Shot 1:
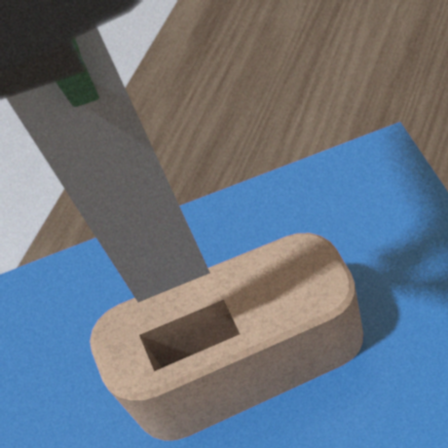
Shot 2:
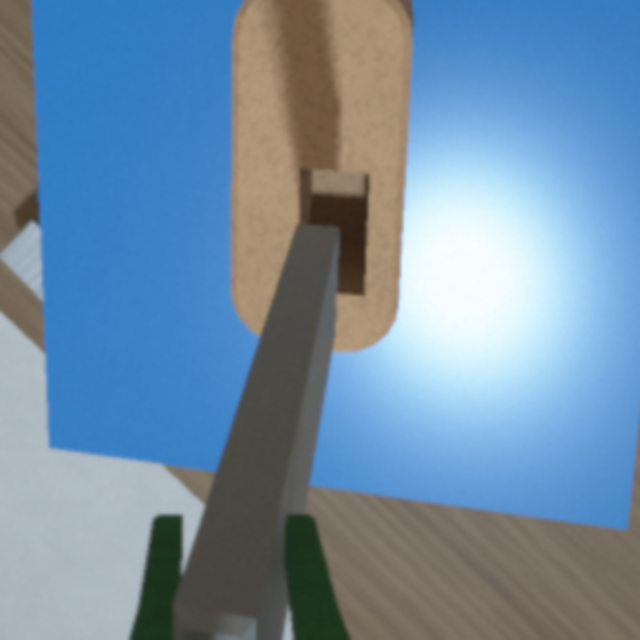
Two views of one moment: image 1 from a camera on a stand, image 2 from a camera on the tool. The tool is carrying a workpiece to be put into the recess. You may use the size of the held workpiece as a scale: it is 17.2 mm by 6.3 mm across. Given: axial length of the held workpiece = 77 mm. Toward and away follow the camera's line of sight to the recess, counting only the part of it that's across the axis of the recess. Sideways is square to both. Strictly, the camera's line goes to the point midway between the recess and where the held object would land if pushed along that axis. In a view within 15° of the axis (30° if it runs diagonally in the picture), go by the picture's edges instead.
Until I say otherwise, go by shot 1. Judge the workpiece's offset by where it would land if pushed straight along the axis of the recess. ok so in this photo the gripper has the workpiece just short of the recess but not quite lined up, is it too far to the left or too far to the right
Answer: too far to the right

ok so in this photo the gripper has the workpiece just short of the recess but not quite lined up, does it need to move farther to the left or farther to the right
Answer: farther to the left

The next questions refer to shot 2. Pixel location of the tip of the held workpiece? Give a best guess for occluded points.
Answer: (317, 276)

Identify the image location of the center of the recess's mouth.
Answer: (332, 232)

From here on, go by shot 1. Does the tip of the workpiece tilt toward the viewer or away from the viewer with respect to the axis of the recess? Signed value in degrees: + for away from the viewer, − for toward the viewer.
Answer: 0

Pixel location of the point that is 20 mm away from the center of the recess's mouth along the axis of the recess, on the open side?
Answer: (165, 293)

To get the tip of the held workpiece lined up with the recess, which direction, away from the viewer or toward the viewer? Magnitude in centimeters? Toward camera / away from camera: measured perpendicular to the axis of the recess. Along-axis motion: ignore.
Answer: 0.03 cm toward

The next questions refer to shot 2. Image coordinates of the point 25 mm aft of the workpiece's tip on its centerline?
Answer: (296, 360)

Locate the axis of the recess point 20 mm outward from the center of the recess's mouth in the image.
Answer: (321, 282)

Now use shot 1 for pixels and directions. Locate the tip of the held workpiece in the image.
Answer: (171, 279)

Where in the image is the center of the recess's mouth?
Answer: (189, 334)

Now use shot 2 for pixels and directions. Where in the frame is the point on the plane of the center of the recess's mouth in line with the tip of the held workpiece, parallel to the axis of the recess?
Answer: (330, 219)

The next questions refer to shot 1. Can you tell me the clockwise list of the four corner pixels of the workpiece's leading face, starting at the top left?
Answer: (136, 285), (199, 260), (206, 274), (142, 299)

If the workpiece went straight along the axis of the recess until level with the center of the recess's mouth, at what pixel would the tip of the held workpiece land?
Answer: (198, 329)

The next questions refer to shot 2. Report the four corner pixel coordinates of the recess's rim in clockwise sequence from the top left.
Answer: (300, 168), (369, 173), (364, 296), (297, 289)

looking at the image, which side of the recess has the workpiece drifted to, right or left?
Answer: left

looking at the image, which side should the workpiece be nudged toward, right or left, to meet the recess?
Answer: right
